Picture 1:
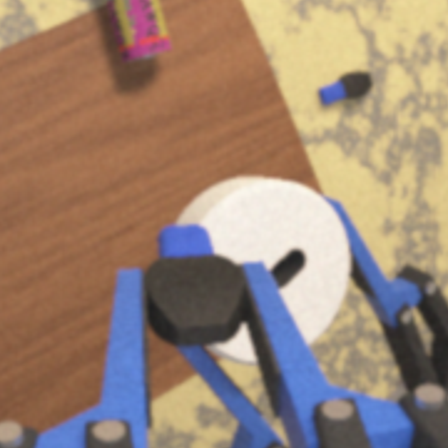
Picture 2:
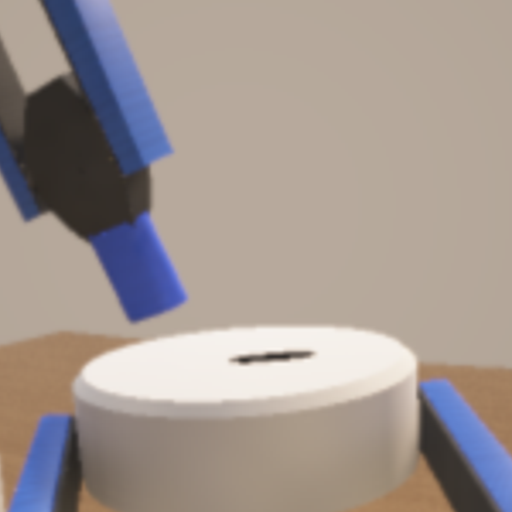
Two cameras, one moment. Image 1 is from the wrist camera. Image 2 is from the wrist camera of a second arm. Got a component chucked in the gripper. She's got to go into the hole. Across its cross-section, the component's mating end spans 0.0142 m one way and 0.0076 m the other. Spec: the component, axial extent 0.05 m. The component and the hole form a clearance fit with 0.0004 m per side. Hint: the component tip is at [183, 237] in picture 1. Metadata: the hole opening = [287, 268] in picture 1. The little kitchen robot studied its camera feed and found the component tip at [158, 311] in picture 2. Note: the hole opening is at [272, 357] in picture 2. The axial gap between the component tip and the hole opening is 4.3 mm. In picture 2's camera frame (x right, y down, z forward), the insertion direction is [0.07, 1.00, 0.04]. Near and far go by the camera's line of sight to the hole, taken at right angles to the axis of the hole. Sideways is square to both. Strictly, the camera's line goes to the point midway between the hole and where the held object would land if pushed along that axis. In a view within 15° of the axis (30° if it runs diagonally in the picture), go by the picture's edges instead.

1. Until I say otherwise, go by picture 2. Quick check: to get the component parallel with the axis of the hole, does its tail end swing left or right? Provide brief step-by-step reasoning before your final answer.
Tip at [158, 311]
50 mm back along its center line: [50, 83]
If it were straight, that would be at [139, 60]
The difference has a component of 90.1 px left
At about 5.03 px/mm, that's 90.1 / 5.03 = 17.9 mm
Its tail end leans asin(17.9 / 50) = 21° that way, so its tip points right
Answer: right

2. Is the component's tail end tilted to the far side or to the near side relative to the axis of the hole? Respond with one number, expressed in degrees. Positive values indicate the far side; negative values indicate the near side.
-2

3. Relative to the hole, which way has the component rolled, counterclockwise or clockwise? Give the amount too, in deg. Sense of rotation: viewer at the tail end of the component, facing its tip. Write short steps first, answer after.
Across its tip, its midline runs from [134, 319] to [184, 302]
Matched to the hole, that would run from [128, 325] to [188, 297]
So it's rolled about 34° clockwise
Answer: clockwise, 34 degrees

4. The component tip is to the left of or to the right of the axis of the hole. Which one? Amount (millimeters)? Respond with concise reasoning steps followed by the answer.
Tip at [158, 311], hole at [272, 357]
Gap along the axis ≈ 4.3 mm
Pushed straight in, it lands at [160, 332]
Its miss has a component of 108.7 px left
Scale that way ≈ 5.49 px/mm
Offset = 108.7 / 5.49 = 19.8 mm
Answer: left, 19.8 mm

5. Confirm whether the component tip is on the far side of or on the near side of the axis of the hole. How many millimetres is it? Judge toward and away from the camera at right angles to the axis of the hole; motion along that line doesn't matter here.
far side, 31.0 mm

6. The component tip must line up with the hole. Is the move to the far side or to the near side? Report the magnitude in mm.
near side, 31.0 mm
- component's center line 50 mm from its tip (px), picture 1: [201, 335]
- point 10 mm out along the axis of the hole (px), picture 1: [304, 275]
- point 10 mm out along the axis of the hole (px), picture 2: [268, 297]
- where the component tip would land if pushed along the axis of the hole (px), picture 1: [178, 234]

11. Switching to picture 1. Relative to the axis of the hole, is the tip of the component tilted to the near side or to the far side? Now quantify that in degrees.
far side, 9 degrees

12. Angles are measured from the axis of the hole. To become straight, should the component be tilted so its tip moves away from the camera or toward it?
It should be tilted so its tip moves toward the camera.
